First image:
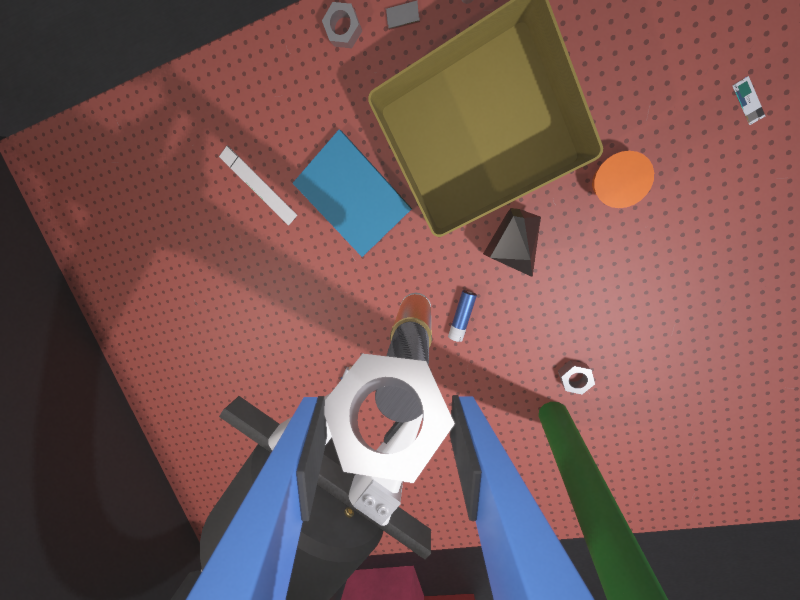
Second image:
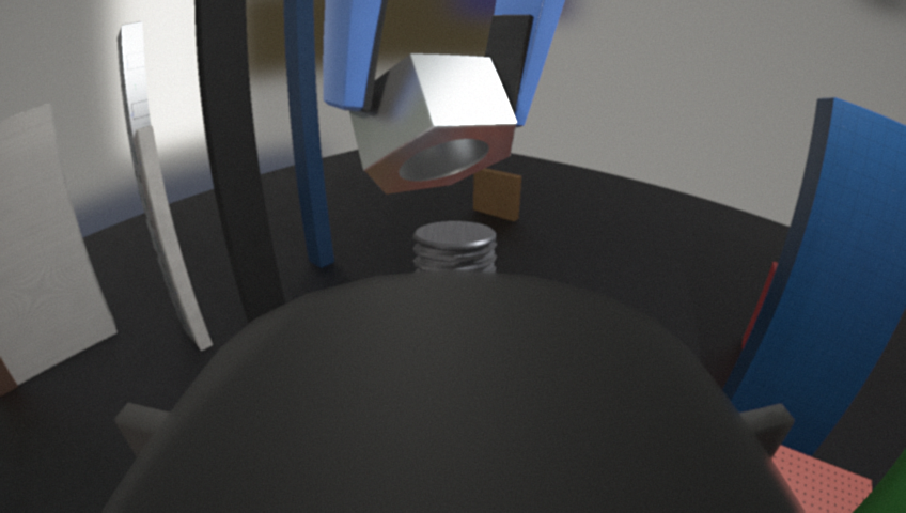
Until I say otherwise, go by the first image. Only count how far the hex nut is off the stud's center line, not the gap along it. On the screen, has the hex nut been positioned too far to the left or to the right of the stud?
It has been positioned too far to the left.
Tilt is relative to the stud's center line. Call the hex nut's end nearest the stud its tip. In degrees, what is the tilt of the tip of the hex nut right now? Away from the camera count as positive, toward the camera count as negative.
+32°
